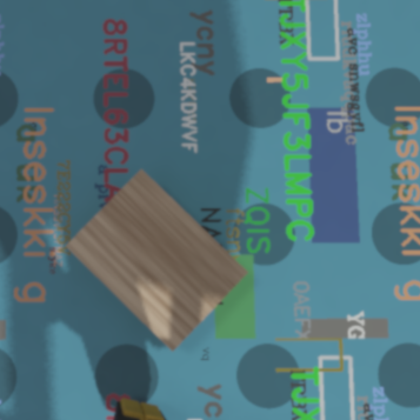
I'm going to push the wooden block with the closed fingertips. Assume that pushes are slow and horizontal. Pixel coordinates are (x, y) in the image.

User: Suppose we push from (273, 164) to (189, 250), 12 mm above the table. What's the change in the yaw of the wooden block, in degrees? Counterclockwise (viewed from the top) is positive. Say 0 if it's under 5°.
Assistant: -13
